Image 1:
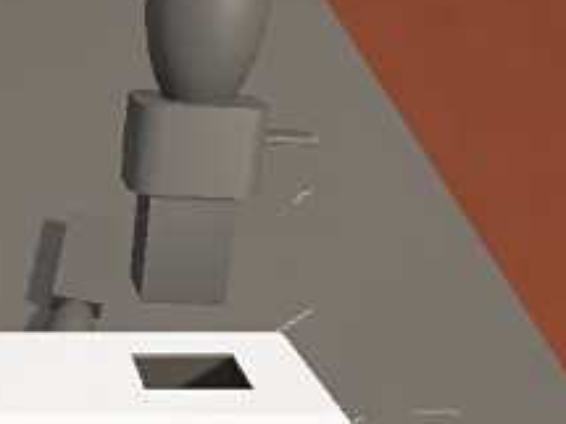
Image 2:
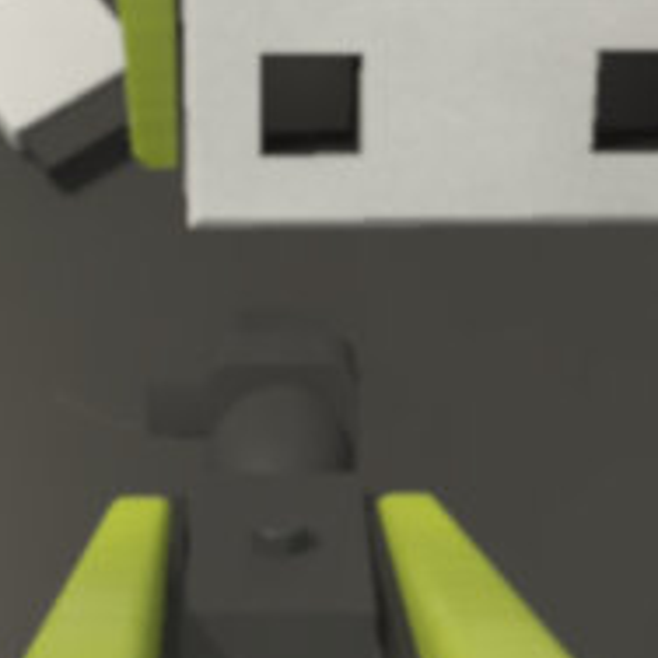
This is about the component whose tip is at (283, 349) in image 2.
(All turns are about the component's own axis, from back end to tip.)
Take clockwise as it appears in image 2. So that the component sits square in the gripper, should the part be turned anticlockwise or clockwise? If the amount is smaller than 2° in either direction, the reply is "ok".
ok
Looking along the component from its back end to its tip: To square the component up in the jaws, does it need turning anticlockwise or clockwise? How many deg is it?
0°
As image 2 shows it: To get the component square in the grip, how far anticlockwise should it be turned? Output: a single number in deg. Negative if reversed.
0
